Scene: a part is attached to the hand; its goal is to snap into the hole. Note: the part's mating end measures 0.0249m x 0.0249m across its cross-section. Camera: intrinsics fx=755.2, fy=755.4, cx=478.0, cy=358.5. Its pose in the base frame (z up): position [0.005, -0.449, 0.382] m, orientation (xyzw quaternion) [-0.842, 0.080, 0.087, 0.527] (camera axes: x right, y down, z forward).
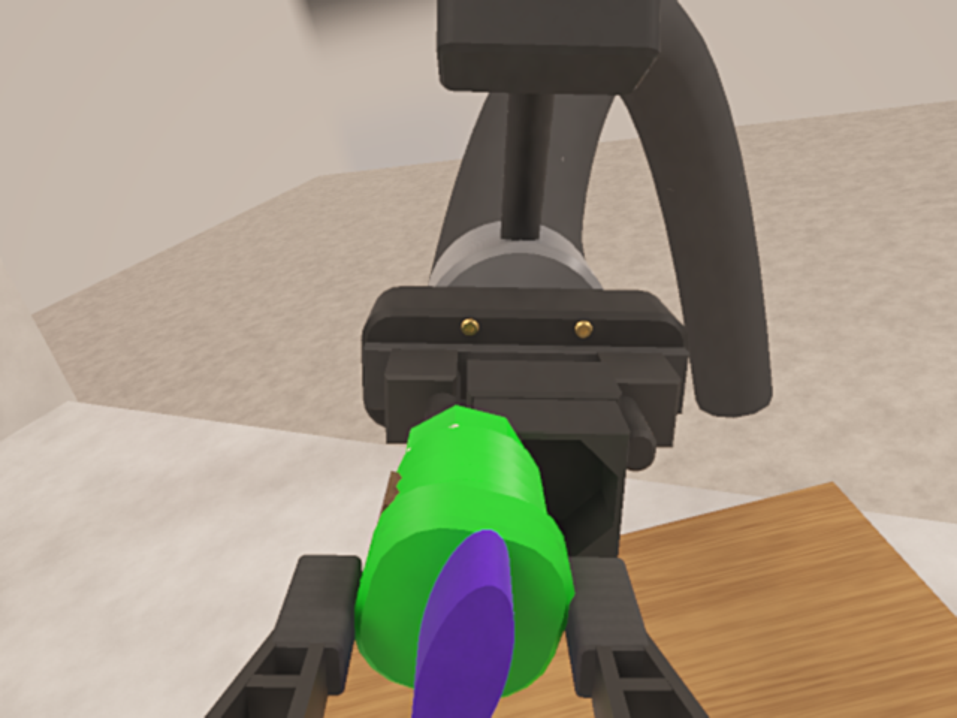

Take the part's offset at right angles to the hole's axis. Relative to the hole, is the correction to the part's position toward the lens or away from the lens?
Away from the lens
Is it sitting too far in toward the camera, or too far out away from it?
Too far in toward the camera
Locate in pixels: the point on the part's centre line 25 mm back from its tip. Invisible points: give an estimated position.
(463, 528)
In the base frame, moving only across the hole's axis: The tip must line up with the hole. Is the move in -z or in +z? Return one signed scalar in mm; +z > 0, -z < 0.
-13
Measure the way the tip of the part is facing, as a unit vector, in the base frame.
[0.01, 0.99, -0.11]
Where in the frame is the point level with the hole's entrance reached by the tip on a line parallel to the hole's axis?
(464, 461)
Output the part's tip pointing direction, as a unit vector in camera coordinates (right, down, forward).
[-0.01, -0.33, 0.94]
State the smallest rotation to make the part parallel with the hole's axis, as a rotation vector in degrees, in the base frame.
[0, 0, 0]
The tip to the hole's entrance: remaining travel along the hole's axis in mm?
1 mm
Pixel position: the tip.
(464, 462)
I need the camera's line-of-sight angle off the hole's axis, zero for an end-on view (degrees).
30.6
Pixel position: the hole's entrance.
(548, 500)
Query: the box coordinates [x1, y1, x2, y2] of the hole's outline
[480, 439, 617, 558]
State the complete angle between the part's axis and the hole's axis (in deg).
0.0
